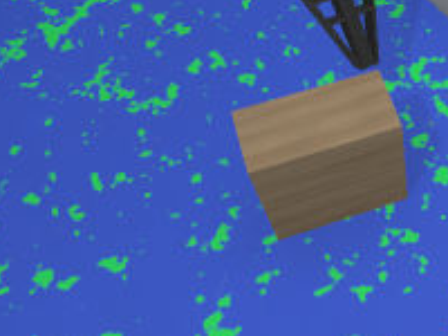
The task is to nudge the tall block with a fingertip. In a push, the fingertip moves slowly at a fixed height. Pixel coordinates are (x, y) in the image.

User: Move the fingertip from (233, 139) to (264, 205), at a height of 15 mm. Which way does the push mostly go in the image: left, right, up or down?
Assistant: down

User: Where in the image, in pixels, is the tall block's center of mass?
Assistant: (326, 158)

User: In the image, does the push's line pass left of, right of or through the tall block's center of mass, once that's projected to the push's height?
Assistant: Left of it

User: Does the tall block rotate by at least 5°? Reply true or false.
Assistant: true
